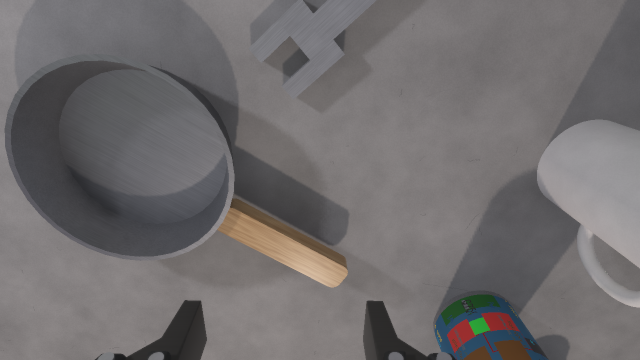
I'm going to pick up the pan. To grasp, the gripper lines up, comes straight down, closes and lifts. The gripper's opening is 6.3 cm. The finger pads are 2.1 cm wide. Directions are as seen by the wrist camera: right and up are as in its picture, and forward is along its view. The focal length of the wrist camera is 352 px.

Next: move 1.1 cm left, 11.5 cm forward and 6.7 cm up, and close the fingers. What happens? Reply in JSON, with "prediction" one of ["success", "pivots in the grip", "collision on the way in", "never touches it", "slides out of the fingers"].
{"prediction": "collision on the way in"}

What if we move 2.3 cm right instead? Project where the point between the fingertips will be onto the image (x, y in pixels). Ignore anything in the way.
(343, 321)

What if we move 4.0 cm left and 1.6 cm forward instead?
(196, 306)

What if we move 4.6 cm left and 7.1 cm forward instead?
(218, 273)

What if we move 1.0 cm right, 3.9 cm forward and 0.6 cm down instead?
(313, 301)

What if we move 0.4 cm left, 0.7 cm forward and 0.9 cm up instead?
(276, 291)

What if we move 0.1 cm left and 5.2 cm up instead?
(281, 189)

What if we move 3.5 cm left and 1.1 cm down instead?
(195, 348)

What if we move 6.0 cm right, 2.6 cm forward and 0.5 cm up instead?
(418, 289)
